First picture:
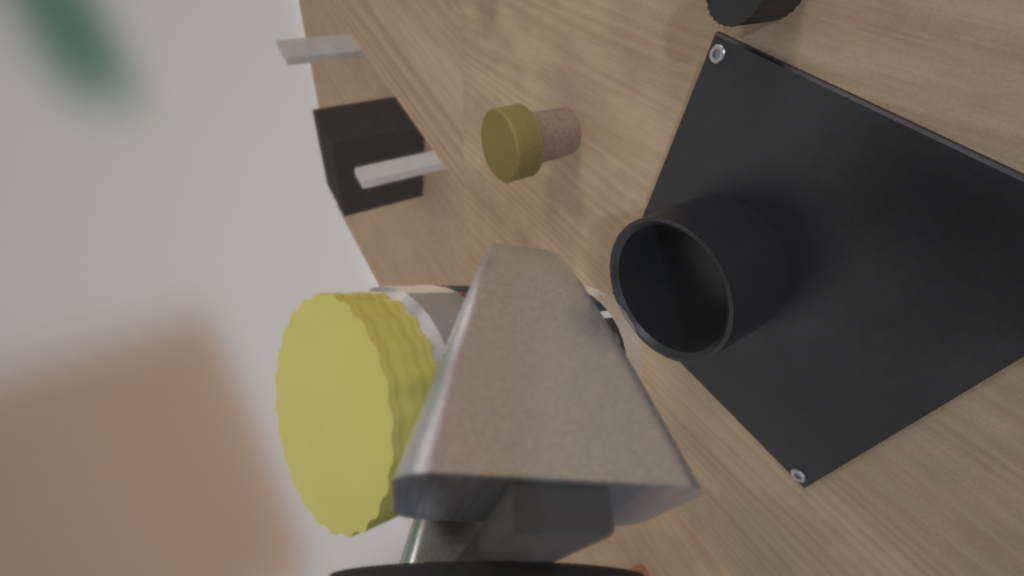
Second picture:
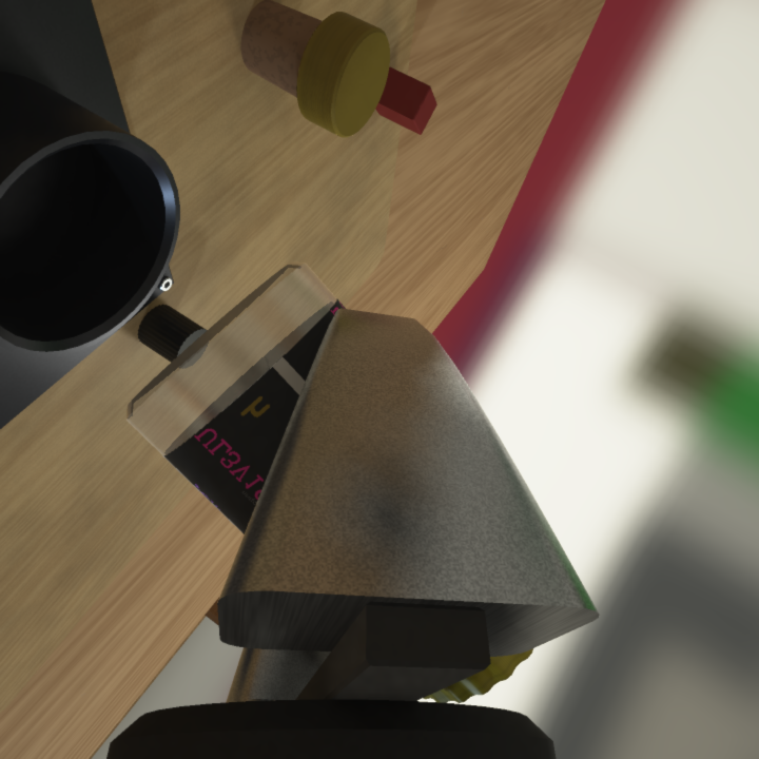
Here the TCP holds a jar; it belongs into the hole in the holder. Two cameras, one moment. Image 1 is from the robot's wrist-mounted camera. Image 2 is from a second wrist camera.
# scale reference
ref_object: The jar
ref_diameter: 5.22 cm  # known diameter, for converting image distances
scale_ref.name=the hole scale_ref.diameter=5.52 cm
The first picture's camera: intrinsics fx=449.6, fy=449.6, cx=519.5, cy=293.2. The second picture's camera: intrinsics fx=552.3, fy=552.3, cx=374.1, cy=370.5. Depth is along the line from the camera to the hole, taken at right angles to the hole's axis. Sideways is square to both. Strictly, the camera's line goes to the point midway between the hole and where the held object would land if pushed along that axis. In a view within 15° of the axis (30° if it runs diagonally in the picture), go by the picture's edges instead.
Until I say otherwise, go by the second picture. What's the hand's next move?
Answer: Tilt the jar's rear end 14° up in the image and 25° closer to the camera, pivoting on its leading end. Move the jar 8.9 mm farther from the camera. Then slide it straight in.
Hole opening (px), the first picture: (663, 292)
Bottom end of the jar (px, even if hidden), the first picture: (578, 355)
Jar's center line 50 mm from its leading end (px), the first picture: (483, 376)
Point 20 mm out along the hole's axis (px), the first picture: (627, 309)
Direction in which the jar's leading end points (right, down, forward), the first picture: [0.65, -0.02, 0.76]
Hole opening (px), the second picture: (91, 252)
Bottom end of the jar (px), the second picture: (213, 332)
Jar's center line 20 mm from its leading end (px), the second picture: (273, 396)
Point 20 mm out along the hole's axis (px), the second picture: (149, 290)
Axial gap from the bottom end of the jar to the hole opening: 45.4 mm
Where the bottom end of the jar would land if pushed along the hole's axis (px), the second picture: (67, 239)
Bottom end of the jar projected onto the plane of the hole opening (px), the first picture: (663, 311)

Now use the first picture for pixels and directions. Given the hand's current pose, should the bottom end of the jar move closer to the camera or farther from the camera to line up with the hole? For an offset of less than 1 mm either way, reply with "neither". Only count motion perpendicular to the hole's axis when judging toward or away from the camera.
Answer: Closer

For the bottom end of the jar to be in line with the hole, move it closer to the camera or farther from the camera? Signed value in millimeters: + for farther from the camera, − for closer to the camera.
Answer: -5.5
